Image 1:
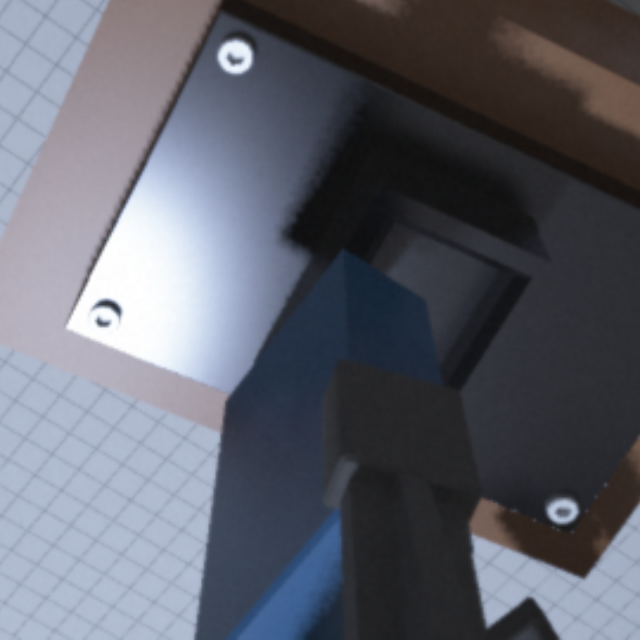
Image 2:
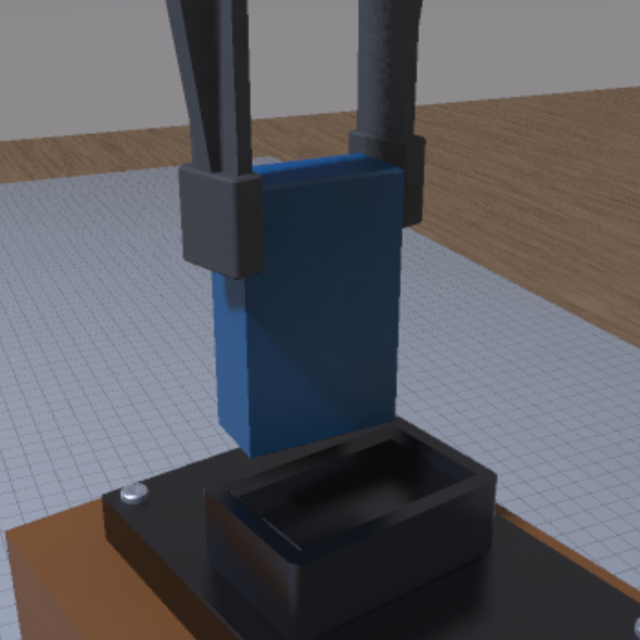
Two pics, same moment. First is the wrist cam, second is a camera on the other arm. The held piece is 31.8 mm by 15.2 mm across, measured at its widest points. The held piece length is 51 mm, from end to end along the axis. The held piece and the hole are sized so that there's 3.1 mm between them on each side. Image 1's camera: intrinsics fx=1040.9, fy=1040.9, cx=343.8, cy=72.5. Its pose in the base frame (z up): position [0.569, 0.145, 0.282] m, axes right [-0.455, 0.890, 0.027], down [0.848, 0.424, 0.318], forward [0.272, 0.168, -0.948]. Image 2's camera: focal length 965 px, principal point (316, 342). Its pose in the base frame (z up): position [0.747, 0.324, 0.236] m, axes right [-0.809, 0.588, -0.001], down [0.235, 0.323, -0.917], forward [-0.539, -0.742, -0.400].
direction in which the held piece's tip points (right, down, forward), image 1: [-0.03, -0.32, 0.95]
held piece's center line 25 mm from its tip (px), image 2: (306, 307)
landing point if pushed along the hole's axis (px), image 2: (307, 454)
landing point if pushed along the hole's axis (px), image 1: (323, 324)
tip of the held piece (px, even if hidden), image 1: (324, 348)
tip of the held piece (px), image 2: (307, 424)
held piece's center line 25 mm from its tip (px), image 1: (325, 457)
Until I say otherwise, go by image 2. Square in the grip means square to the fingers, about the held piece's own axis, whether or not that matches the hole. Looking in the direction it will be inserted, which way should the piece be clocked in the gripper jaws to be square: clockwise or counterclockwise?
Counterclockwise
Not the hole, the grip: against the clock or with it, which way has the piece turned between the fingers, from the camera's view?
with
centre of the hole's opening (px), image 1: (399, 350)
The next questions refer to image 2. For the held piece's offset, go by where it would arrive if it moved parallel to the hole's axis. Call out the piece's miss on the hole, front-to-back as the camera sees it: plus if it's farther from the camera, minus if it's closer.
+9.8 mm
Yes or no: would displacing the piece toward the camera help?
Yes
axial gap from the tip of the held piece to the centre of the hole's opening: 6.8 mm
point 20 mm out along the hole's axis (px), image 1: (410, 430)
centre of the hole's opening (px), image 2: (351, 480)
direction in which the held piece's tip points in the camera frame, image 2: [0.00, 0.92, 0.40]
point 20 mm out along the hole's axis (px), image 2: (352, 386)
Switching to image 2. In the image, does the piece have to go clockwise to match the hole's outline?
No.
